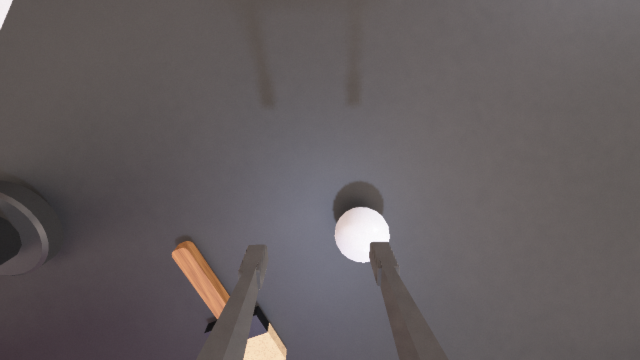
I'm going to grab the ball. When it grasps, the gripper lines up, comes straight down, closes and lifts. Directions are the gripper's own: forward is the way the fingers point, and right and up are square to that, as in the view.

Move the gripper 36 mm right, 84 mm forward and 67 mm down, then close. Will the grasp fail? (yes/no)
yes

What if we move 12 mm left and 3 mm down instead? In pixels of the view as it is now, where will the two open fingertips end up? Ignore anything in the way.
(247, 258) and (347, 256)

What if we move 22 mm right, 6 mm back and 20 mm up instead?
(306, 226) and (416, 223)

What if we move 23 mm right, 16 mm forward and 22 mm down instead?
(311, 266) and (400, 264)

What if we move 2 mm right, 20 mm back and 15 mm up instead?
(262, 250) and (381, 247)

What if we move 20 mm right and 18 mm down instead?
(306, 278) and (403, 275)

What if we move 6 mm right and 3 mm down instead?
(278, 257) and (379, 254)

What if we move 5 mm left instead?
(259, 253) and (360, 250)

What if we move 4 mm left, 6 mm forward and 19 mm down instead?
(266, 273) and (359, 271)
